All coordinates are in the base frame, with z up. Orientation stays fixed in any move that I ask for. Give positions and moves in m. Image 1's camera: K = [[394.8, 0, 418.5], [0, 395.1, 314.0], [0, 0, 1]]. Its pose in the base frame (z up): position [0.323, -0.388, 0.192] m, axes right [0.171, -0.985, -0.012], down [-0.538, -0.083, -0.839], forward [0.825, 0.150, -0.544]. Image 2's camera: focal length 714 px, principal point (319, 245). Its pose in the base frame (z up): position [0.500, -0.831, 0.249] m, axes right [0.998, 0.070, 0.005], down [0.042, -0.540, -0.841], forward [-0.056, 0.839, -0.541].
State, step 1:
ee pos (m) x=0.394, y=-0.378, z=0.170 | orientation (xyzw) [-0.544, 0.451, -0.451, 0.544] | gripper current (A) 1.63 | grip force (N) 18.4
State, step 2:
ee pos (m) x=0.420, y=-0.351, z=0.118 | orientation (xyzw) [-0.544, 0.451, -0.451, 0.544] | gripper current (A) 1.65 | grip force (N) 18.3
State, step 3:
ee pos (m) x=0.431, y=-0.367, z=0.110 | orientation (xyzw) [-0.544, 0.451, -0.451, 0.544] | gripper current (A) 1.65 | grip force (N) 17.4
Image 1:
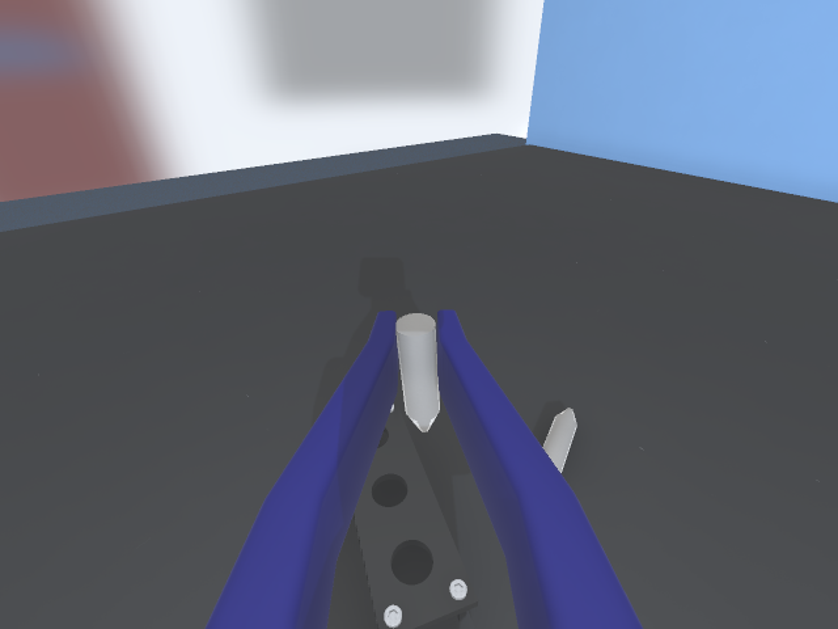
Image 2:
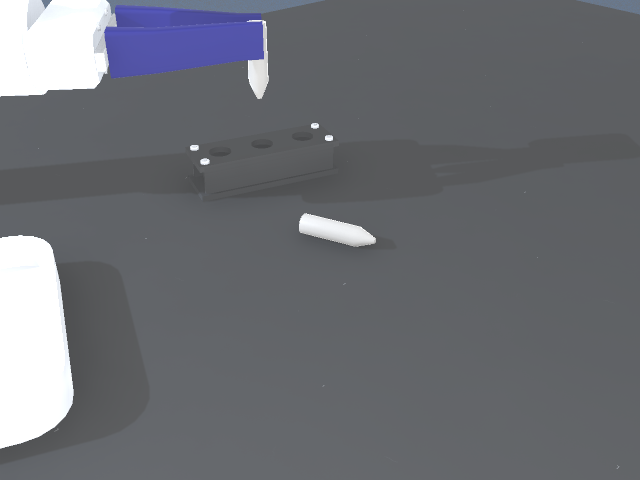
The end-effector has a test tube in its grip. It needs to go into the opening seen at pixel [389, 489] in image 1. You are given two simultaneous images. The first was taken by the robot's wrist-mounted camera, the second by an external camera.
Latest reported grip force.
17.4 N

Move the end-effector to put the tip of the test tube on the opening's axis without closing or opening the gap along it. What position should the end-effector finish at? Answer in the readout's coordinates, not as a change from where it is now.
x=0.429, y=-0.351, z=0.110

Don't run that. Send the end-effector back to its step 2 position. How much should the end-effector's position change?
x=-0.011, y=0.016, z=0.008
